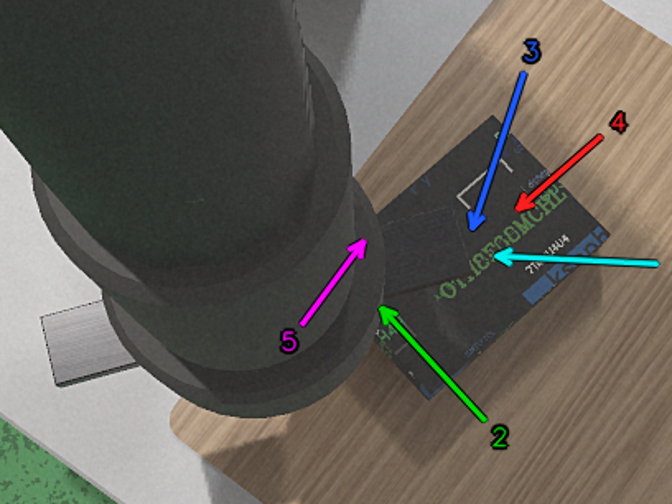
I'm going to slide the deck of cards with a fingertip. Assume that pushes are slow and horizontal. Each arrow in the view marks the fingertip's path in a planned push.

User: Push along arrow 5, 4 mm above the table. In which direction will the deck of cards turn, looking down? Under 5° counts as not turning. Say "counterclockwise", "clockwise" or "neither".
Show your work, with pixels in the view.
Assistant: The push goes from (302, 323) to (363, 242).
In the view, it goes mostly up.
The center of mass is at (460, 257). Projected to the push's height, it's at (459, 261).
The push's line passes left of the center of mass.
Pushing up, left of the center of mass, turns it clockwise.
Answer: clockwise
